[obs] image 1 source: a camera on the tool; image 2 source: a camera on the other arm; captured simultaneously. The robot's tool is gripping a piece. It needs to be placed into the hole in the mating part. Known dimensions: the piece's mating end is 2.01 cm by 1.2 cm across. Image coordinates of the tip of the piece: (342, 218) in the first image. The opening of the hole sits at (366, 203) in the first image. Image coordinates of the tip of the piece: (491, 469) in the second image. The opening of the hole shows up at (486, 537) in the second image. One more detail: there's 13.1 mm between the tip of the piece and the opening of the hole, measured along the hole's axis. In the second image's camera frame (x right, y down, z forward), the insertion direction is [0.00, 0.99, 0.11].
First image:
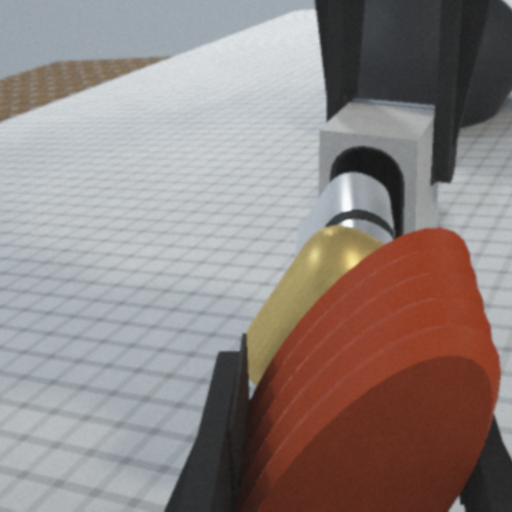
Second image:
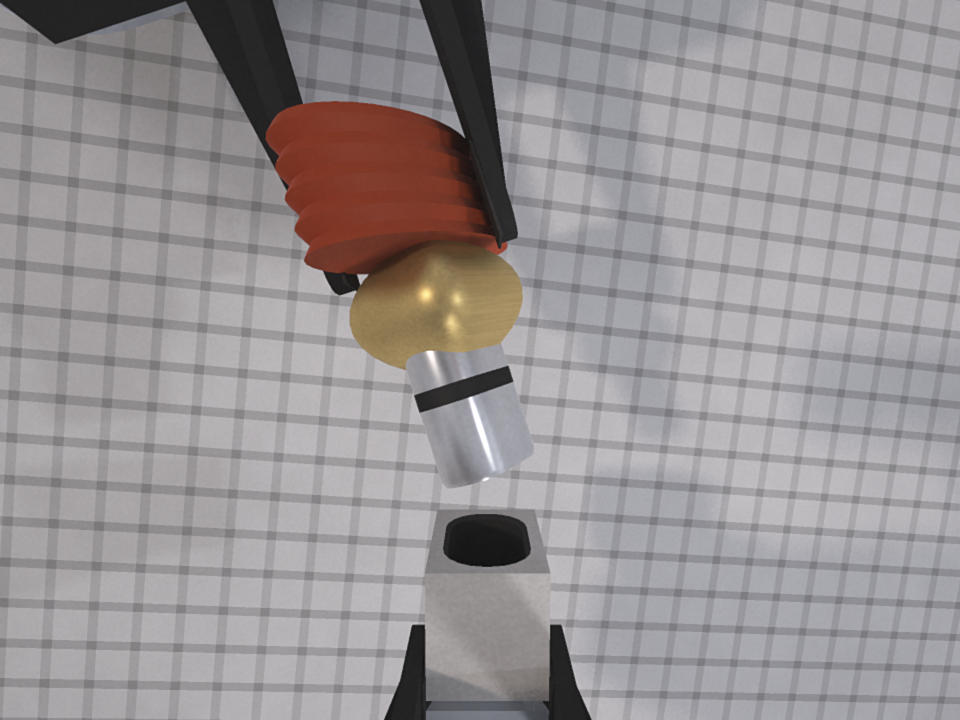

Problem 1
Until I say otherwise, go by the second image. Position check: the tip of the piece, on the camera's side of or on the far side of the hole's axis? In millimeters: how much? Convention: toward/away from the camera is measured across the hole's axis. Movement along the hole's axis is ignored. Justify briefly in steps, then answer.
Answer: The second image: tip at (491, 469), hole at (486, 537)
The first image: tip at (342, 218), hole at (366, 203)
Let g be the gap along the axis, d the offset away from the second image's camera, and s the offset to the right in the second image
s ≈ 0.8 mm
In the second image it looks 11.2 mm out along the axis: 0.92 g + 0.39 d = 11.2
In the first image it looks 4.7 mm out along the axis: 0.45 g + 0.76 d + 0.46 s = 4.7
Solving: g = 13.0 mm, d = -2.0 mm
Answer: camera's side, 2.0 mm
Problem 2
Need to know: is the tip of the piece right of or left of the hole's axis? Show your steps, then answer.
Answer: Tip at (491, 469), hole at (486, 537)
Gap along the axis ≈ 13.1 mm
Pushed straight in, it lands at (491, 542)
Its miss has a component of 4.7 px right
Scale that way ≈ 5.68 px/mm
Offset = 4.7 / 5.68 = 0.8 mm
Answer: right
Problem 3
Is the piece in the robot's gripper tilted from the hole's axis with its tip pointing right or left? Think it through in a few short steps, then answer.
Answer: Tip at (491, 469)
50 mm back along its center line: (403, 195)
If it were straight, that would be at (492, 170)
The difference has a component of 91.0 px left
At about 5.92 px/mm, that's 91.0 / 5.92 = 15.4 mm
Its back end leans asin(15.4 / 50) = 18° that way, so its tip points right
Answer: right
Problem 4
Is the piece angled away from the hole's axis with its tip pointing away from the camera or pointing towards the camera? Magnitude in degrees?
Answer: towards, 8 degrees
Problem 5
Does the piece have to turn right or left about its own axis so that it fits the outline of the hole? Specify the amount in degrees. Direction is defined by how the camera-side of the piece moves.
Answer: right, 32 degrees
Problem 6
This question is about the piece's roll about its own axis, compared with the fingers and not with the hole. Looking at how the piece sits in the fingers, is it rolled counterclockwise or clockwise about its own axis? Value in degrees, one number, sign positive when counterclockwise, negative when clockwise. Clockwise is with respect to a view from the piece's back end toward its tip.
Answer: -32
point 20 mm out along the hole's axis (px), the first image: (335, 247)
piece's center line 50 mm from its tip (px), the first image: (348, 441)
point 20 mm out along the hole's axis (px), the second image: (486, 426)
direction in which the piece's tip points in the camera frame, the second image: [0.31, 0.95, -0.03]
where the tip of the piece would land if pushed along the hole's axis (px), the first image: (362, 192)
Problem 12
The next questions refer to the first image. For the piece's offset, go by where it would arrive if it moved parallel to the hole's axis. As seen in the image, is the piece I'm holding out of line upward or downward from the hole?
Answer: upward
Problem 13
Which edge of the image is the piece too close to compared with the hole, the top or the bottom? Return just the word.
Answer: top
